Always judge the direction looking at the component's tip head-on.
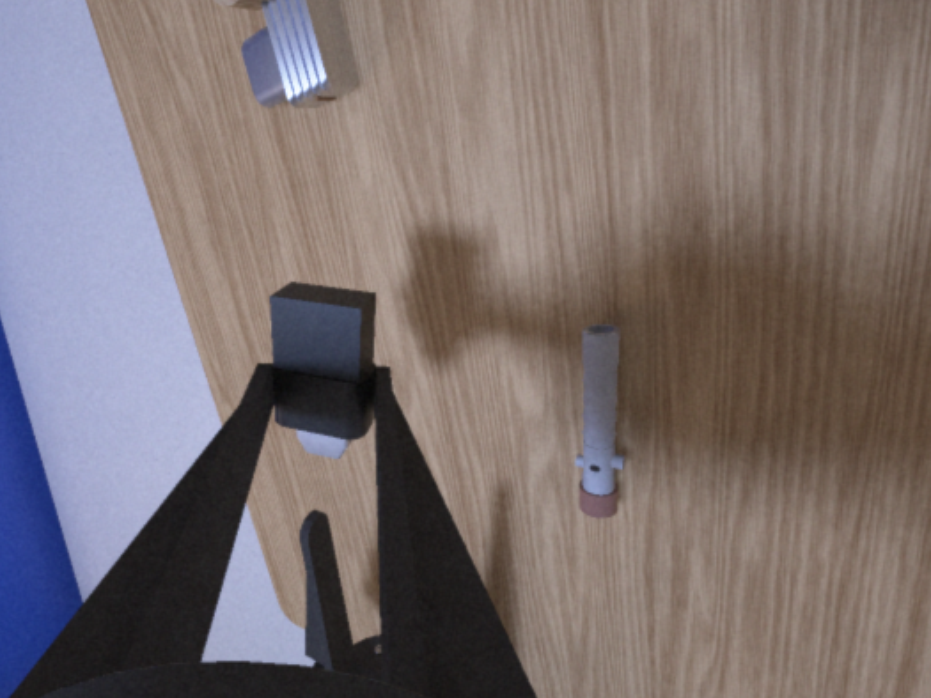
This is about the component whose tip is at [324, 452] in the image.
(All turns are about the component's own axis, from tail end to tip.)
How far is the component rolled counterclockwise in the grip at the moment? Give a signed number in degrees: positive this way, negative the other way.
18
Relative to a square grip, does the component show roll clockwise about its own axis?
No
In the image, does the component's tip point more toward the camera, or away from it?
Away
